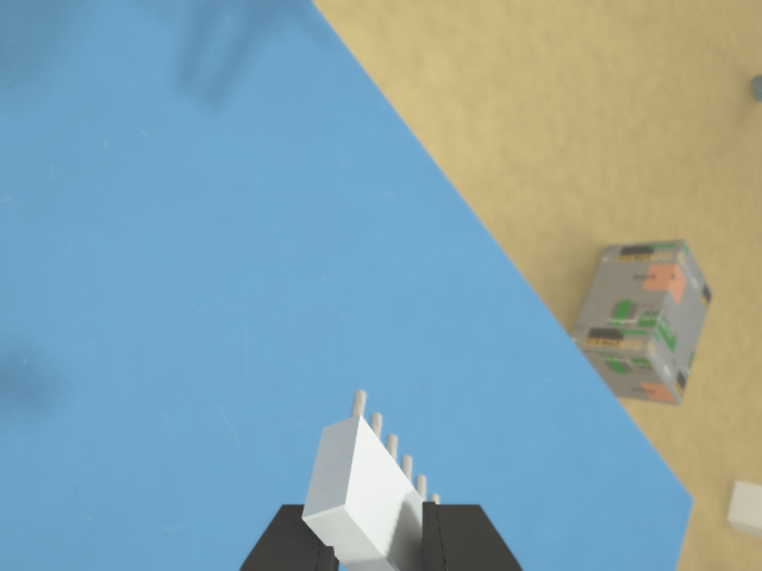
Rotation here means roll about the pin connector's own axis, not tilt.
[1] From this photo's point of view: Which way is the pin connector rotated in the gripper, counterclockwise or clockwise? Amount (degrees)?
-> counterclockwise, 29°
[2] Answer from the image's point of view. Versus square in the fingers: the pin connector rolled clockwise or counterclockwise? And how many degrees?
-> counterclockwise, 29°
